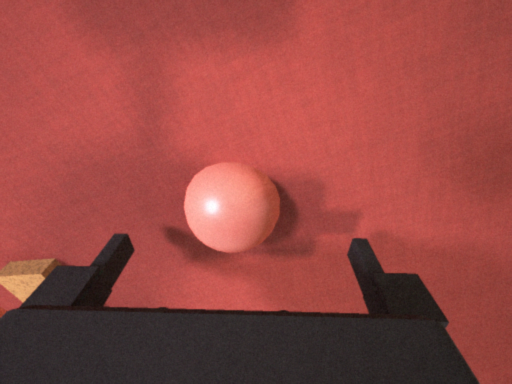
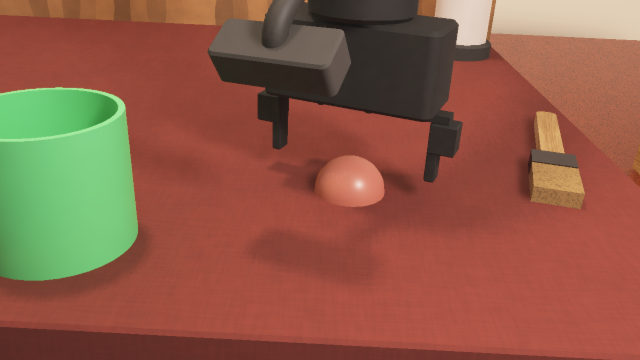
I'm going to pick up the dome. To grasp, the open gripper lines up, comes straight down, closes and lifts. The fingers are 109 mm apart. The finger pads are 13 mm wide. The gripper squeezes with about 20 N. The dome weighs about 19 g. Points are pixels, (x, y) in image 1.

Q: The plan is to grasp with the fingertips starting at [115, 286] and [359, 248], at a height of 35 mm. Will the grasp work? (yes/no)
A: no
